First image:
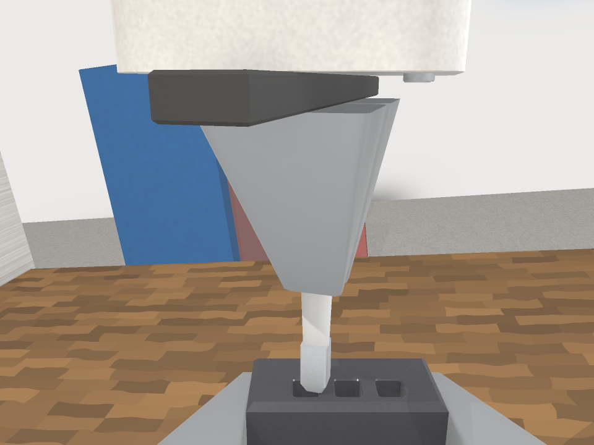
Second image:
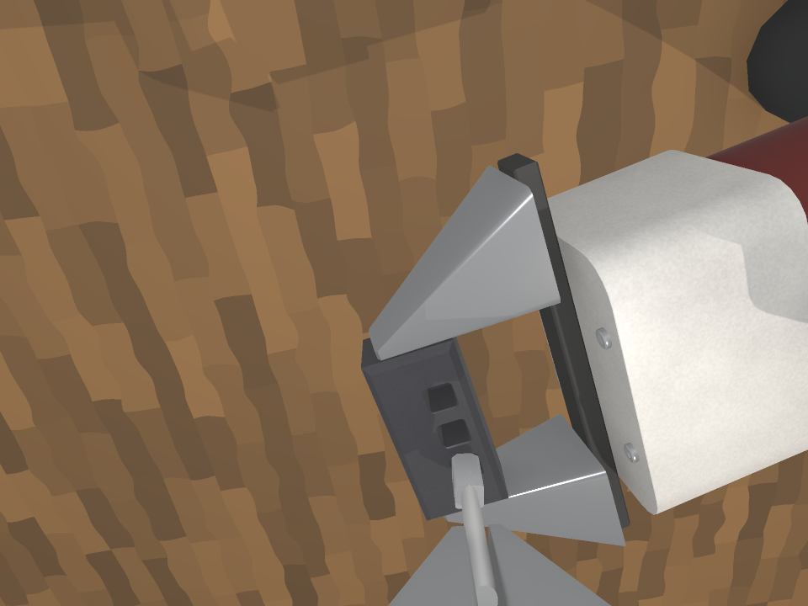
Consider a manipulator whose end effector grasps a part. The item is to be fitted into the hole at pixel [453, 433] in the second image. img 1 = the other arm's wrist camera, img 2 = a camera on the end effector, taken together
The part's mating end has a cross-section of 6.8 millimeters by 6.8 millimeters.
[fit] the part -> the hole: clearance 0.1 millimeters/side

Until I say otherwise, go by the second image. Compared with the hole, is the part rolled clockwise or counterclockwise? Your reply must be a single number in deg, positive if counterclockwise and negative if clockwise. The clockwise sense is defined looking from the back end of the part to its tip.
-16.1
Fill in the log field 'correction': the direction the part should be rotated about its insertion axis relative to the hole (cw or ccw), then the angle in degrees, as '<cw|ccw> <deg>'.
ccw 16.1
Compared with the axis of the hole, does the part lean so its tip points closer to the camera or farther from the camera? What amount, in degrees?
Closer, 0.2 degrees
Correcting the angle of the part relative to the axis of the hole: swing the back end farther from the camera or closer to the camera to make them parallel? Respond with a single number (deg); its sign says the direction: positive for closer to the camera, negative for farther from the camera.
0.2
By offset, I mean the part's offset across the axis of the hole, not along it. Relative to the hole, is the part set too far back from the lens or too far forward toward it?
Too far back from the lens, 8.4 mm.
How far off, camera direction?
8.4 mm too far from the camera.
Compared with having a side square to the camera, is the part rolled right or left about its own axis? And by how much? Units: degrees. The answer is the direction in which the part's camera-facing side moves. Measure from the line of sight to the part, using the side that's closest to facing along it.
Right, 6.0 degrees
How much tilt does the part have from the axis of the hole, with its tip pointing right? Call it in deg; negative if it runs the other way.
0.7
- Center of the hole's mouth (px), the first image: (347, 387)
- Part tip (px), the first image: (315, 387)
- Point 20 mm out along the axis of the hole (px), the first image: (350, 319)
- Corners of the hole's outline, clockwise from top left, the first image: (333, 379), (359, 379), (362, 396), (335, 396)
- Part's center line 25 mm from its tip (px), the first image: (316, 300)
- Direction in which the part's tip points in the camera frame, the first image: [0.00, 0.96, 0.27]
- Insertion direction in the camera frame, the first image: [0.00, 0.96, 0.28]
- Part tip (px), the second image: (464, 460)
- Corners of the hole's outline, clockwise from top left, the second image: (436, 426), (463, 418), (471, 440), (444, 448)
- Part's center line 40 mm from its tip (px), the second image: (483, 591)
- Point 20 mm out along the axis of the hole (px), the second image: (462, 489)
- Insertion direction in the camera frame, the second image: [-0.02, -0.42, 0.91]
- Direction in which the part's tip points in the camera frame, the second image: [-0.01, -0.42, 0.91]
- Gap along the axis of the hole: 0.2 mm
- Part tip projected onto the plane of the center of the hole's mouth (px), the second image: (464, 459)
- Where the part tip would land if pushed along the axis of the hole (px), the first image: (315, 387)
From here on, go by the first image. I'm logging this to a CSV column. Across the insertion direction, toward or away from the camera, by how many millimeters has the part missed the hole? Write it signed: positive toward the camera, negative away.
0.8
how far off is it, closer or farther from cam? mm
closer, 0.8 mm
